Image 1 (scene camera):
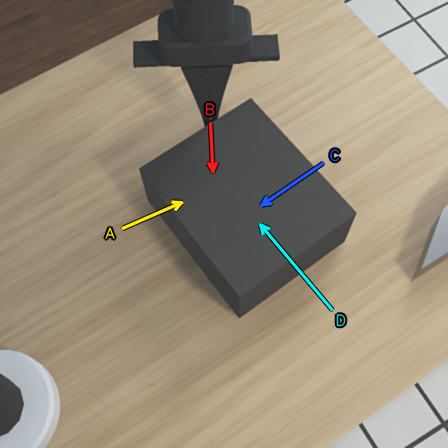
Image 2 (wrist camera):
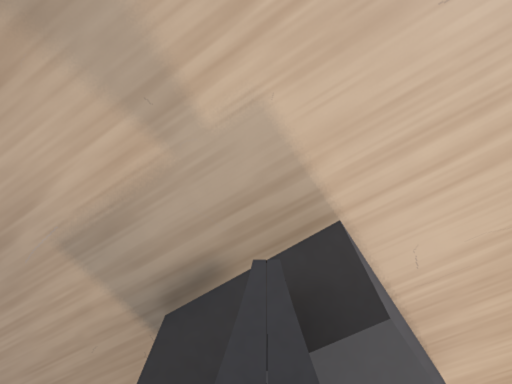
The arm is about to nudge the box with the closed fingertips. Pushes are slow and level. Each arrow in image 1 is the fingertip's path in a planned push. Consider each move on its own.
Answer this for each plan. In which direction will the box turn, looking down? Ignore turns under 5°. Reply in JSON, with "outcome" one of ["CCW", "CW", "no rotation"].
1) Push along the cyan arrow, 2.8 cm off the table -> {"outcome": "no rotation"}
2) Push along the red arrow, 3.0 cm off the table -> {"outcome": "CCW"}
